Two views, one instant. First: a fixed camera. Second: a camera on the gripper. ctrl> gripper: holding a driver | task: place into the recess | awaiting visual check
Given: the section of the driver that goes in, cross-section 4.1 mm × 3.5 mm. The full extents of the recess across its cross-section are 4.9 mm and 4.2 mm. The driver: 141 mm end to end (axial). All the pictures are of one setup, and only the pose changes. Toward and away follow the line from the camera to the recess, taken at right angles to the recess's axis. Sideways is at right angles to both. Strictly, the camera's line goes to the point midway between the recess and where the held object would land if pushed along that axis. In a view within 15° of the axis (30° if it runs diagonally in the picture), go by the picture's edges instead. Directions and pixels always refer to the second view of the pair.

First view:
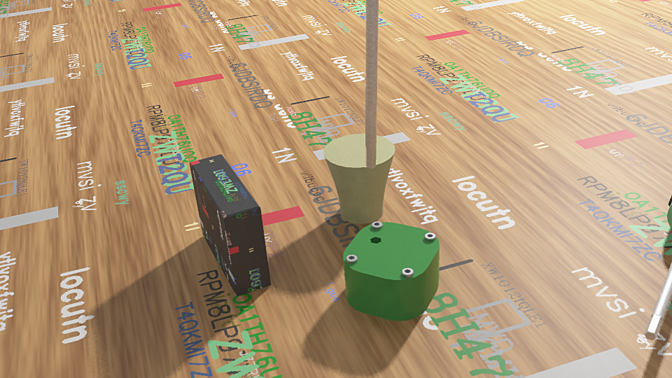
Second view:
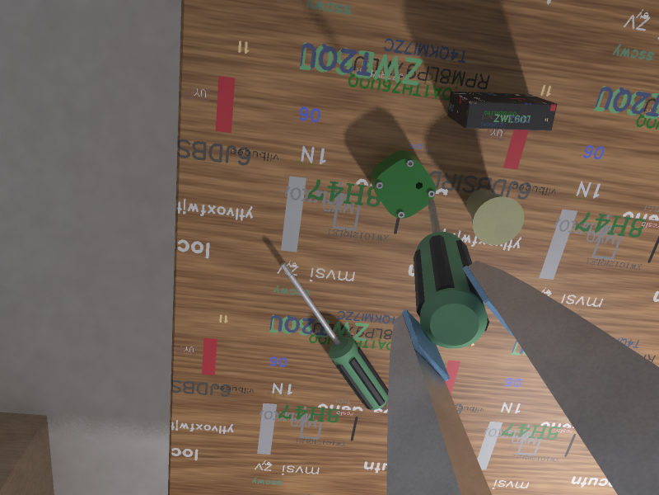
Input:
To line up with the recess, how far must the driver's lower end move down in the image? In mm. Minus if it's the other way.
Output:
+1.3
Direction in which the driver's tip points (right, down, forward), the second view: [0.14, -0.35, 0.93]

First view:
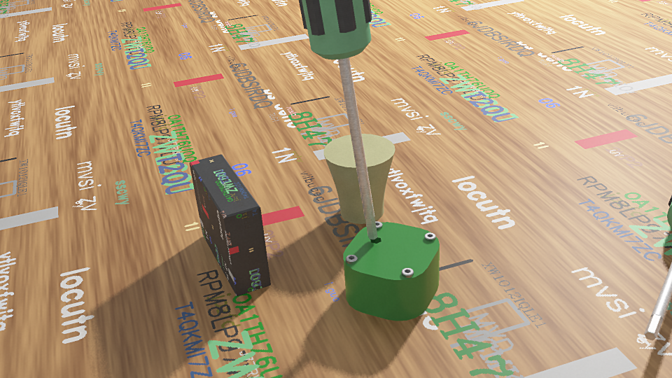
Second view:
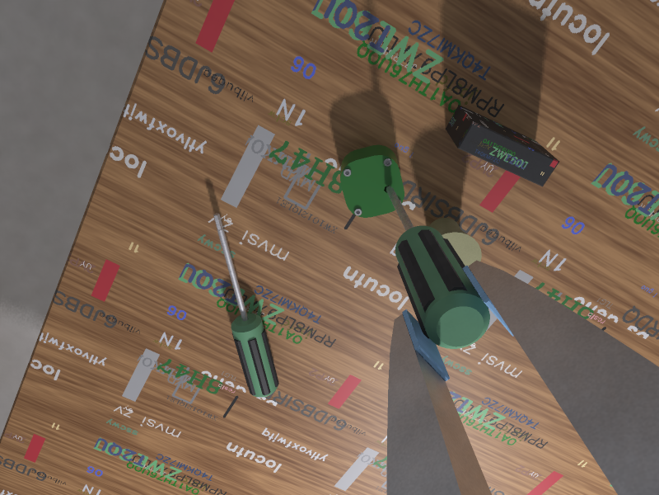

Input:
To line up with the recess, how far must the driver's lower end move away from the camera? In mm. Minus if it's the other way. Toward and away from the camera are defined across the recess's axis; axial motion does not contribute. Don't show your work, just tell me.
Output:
+0.7
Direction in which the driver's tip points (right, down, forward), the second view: [-0.04, -0.41, 0.91]

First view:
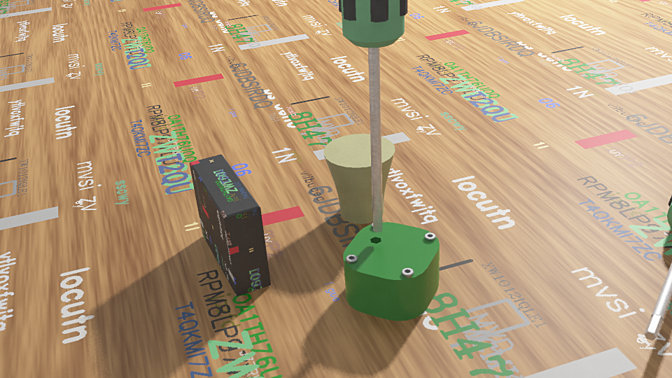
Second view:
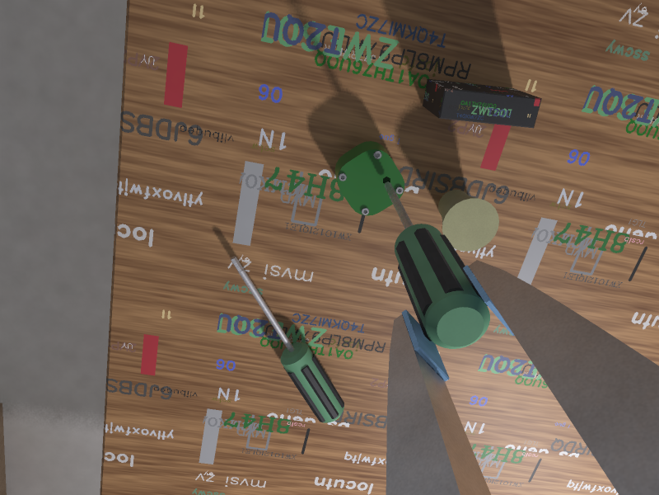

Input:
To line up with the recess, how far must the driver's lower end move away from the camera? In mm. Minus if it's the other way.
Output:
-0.9
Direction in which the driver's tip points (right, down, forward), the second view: [-0.05, -0.42, 0.90]

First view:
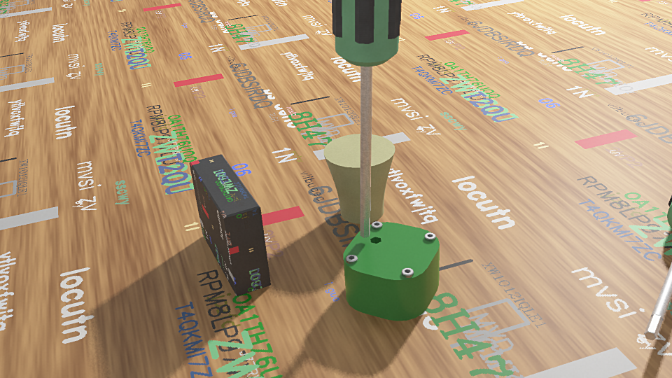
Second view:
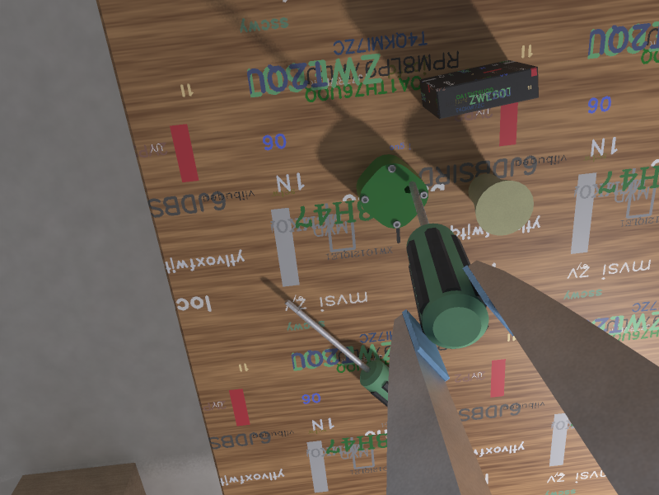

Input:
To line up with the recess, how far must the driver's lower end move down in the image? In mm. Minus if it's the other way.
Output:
+4.0
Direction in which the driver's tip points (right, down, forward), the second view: [0.05, -0.42, 0.90]
